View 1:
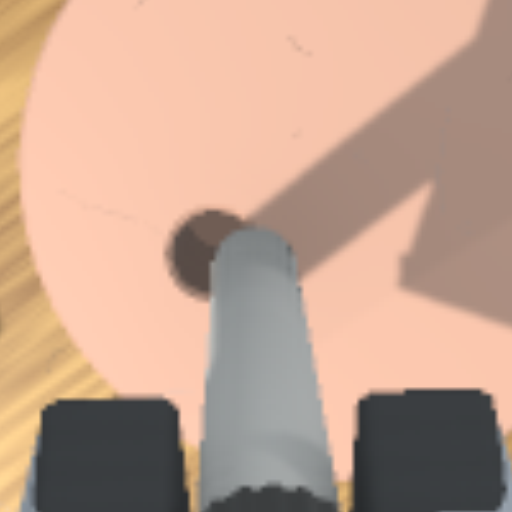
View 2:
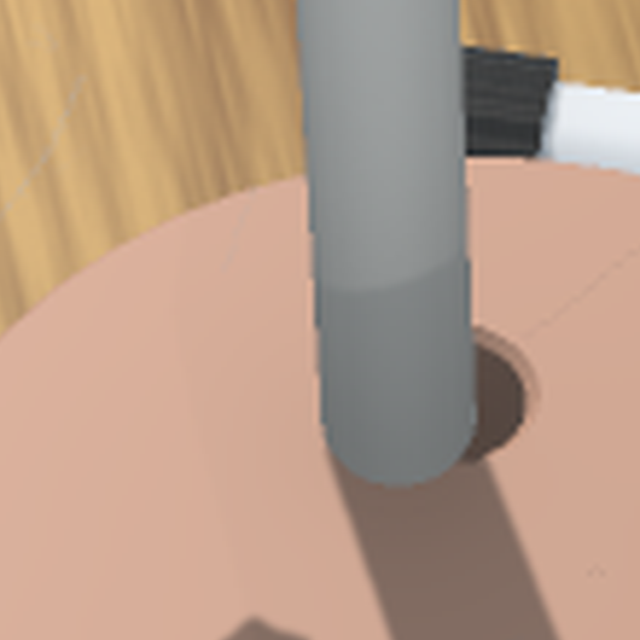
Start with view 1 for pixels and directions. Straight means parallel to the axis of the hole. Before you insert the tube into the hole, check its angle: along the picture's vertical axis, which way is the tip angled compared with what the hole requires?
Up

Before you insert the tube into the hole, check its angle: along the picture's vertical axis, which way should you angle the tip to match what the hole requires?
Down

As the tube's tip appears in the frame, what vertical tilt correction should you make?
Tip tilted down

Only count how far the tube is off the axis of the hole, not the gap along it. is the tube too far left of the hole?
no

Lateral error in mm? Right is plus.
4.4 mm

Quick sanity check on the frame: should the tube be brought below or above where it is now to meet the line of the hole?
Above

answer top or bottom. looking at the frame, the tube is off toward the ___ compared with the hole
bottom

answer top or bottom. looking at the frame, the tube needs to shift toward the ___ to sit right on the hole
top
